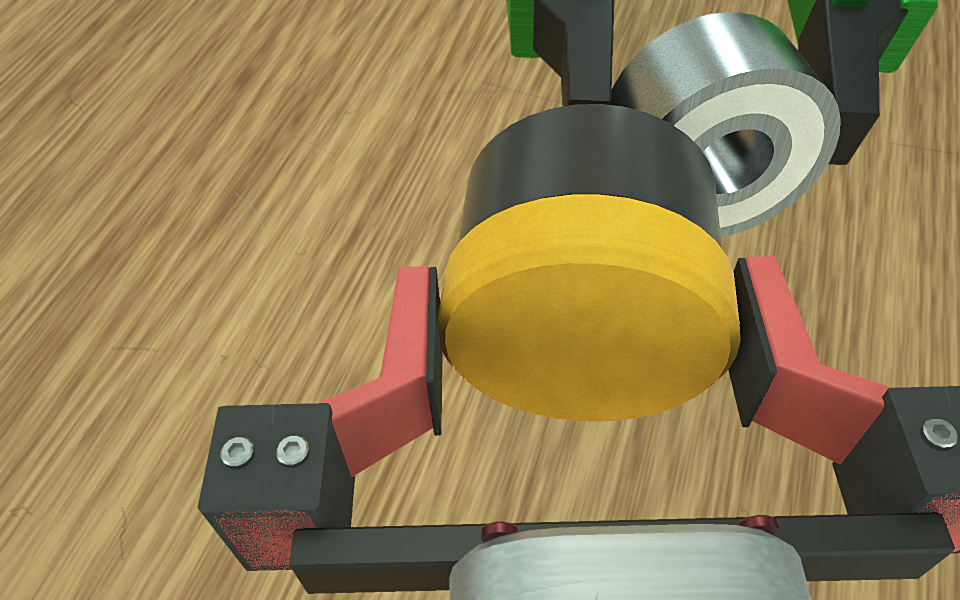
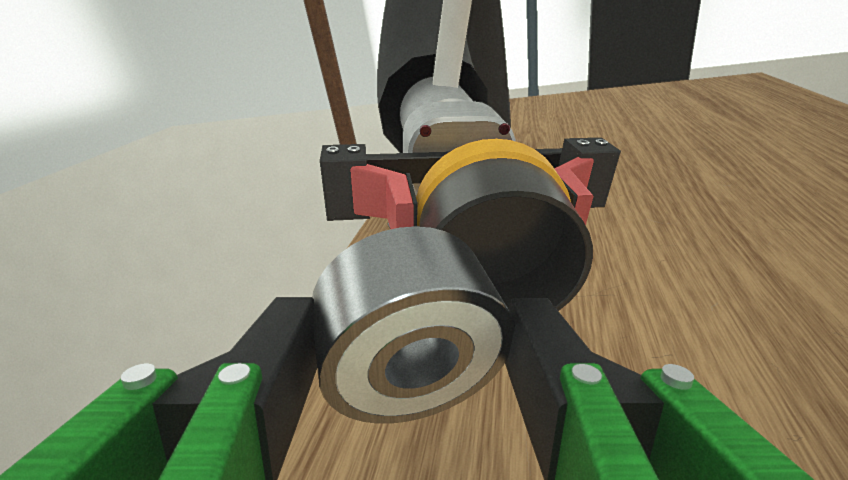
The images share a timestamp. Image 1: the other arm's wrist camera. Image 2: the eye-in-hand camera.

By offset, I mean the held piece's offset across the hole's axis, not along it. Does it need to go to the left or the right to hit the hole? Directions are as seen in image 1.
left
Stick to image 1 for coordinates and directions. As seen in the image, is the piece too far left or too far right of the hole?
Too far right
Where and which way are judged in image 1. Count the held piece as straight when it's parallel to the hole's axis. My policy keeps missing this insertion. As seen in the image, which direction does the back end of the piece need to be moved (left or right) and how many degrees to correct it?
Right, 16 degrees
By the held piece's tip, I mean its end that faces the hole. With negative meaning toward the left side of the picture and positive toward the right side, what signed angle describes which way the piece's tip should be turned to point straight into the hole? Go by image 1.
-16°
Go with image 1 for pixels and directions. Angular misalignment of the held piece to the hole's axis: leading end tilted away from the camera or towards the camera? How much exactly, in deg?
towards, 1°
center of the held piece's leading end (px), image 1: (734, 162)
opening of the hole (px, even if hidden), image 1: (588, 202)
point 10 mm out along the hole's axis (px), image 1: (589, 168)
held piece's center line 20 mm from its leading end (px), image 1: (701, 107)
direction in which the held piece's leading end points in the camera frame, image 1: [0.16, 0.74, -0.65]
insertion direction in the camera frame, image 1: [-0.10, 0.79, -0.60]
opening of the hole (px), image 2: (505, 268)
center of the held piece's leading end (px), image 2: (400, 298)
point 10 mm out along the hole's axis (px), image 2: (512, 290)
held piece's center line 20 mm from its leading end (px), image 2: (420, 359)
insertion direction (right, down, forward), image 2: [-0.02, -0.54, 0.84]
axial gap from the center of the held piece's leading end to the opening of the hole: 13.7 mm
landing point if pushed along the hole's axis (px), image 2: (401, 267)
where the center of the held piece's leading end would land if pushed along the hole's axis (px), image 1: (740, 209)
